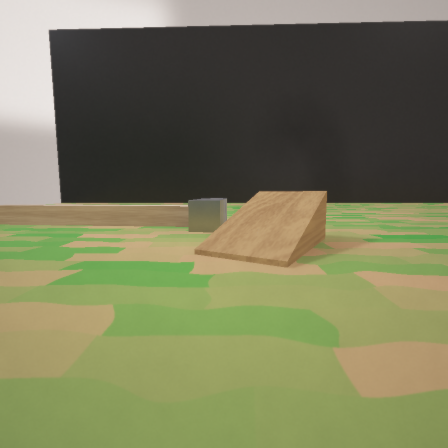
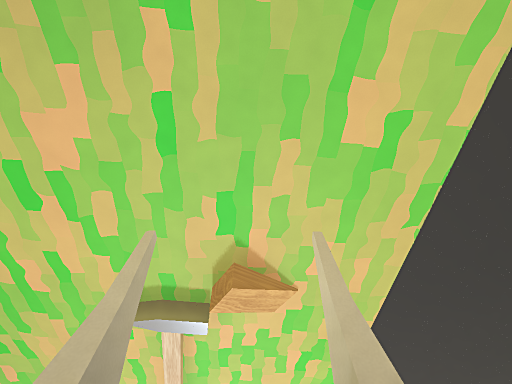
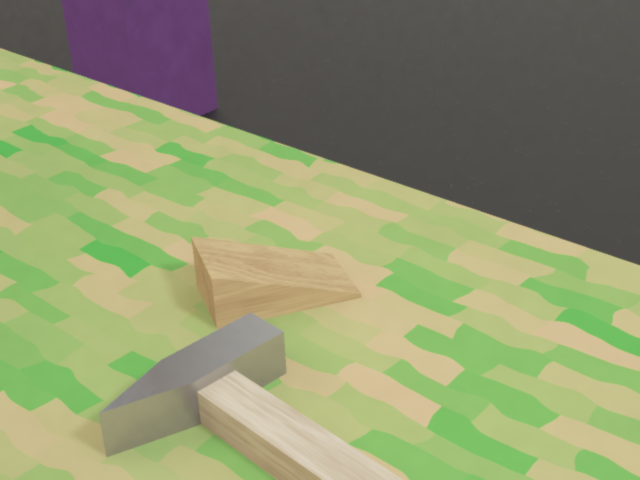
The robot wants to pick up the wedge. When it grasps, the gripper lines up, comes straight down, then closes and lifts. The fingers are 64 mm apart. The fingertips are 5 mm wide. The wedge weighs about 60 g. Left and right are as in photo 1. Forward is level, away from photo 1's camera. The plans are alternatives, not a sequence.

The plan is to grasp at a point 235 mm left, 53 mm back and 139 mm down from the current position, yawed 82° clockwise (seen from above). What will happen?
The fingers miss it, and close on air.

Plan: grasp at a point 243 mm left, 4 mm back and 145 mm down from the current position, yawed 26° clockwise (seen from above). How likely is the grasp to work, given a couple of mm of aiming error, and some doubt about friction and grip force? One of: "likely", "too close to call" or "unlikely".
unlikely
